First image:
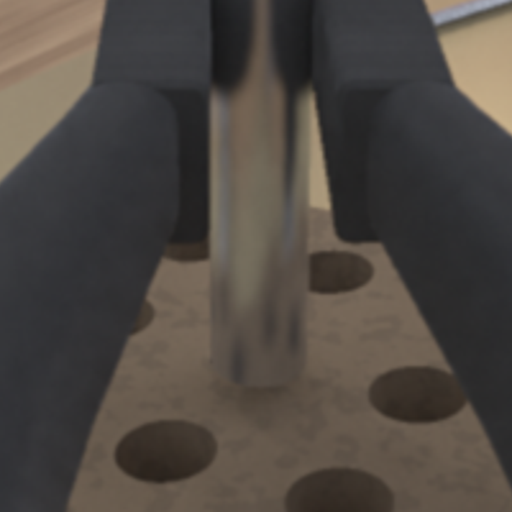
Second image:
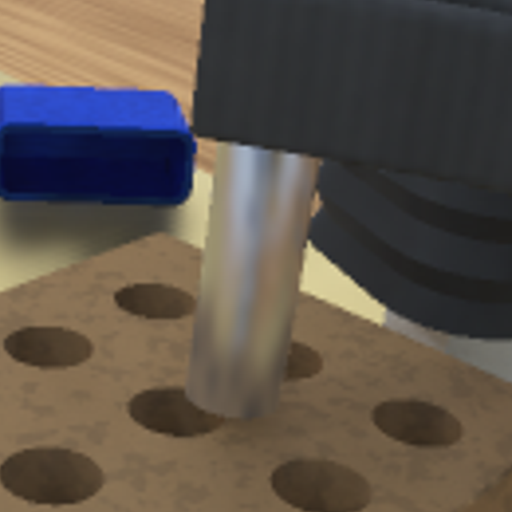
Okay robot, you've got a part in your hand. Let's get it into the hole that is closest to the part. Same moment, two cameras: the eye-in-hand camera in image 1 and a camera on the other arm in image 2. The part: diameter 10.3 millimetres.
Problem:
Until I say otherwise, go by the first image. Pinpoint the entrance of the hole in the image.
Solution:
(255, 353)

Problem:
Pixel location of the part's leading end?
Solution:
(258, 359)

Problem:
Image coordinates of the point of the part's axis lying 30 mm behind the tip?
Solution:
(260, 101)

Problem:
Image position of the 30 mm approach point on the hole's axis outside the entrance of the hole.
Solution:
(238, 104)

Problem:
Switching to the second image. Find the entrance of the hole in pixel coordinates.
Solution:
(176, 411)

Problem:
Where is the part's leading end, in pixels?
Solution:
(232, 396)

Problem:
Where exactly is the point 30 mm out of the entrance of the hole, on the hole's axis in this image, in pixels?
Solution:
(205, 147)

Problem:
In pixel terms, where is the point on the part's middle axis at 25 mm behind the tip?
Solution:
(266, 171)

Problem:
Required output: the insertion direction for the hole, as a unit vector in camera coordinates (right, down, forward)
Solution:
[-0.03, 0.85, 0.53]

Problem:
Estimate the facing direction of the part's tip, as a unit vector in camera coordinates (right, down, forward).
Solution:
[-0.06, 0.88, 0.47]

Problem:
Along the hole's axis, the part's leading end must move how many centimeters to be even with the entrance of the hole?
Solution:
0.29 cm

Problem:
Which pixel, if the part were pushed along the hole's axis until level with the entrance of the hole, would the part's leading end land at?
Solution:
(229, 419)

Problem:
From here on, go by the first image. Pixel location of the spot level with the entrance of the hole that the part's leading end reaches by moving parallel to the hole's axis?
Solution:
(260, 382)

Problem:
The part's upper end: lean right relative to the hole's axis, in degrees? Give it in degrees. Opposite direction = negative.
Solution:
+4

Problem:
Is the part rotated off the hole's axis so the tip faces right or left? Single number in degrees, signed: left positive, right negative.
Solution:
+4

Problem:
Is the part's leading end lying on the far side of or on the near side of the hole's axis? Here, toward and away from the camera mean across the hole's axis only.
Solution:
near side

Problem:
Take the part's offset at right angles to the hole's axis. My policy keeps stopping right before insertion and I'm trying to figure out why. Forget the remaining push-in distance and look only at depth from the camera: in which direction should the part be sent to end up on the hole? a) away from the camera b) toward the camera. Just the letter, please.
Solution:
a

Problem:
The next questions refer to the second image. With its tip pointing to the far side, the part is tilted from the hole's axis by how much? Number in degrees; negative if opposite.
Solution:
-4

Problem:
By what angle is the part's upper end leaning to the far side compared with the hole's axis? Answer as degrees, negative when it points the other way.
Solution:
+4
